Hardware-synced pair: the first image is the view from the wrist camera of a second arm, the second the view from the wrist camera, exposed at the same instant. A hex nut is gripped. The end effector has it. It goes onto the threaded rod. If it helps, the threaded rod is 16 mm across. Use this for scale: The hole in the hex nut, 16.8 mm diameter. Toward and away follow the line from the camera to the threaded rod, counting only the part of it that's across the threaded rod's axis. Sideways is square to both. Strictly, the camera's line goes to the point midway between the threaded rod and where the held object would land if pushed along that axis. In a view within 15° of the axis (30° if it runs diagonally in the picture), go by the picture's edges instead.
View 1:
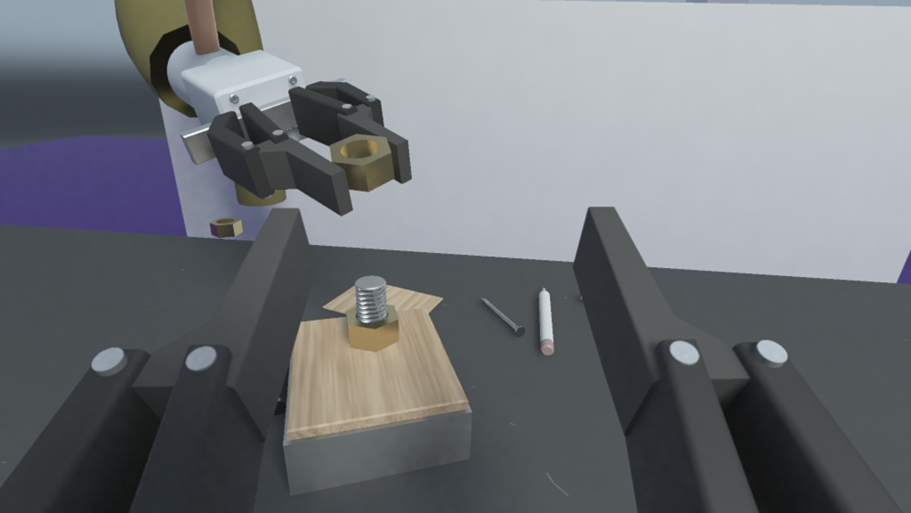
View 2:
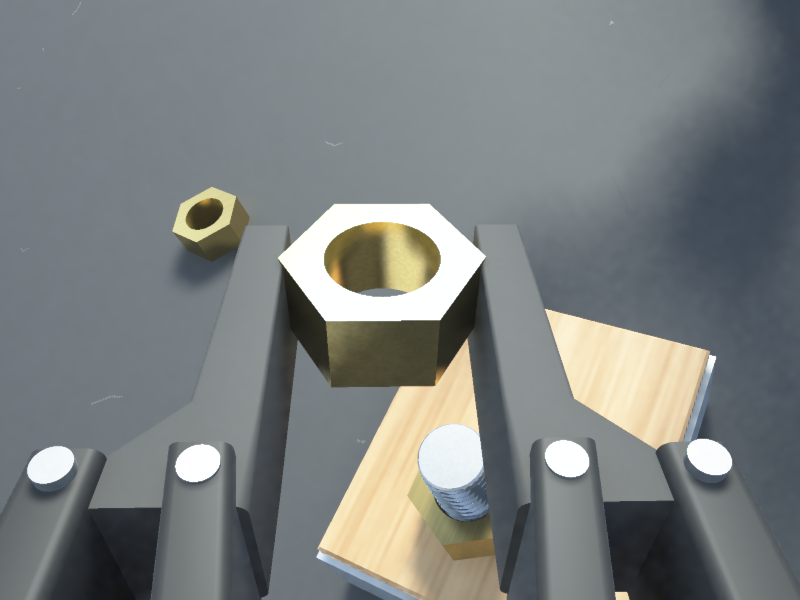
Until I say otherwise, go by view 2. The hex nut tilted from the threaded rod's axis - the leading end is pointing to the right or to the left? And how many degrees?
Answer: 19.0° left

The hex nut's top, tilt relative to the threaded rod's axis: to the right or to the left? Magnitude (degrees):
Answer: 19.0° right

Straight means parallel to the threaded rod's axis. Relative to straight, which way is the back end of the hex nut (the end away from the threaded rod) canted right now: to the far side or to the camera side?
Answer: Far side

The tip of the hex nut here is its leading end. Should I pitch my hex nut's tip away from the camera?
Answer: Yes.
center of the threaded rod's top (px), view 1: [370, 281]
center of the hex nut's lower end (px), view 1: [364, 175]
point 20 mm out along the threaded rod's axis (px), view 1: [368, 244]
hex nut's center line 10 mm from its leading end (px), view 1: [361, 156]
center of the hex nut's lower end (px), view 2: [382, 324]
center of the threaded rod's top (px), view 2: [451, 455]
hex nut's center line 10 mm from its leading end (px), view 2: [382, 276]
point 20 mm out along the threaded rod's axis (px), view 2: [430, 416]
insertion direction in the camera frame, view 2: [0.26, 0.55, 0.80]
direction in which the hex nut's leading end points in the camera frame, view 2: [-0.01, 0.73, 0.68]
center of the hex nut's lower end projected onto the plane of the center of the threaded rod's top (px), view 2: [452, 456]
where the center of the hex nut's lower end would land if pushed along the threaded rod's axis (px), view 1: [369, 281]
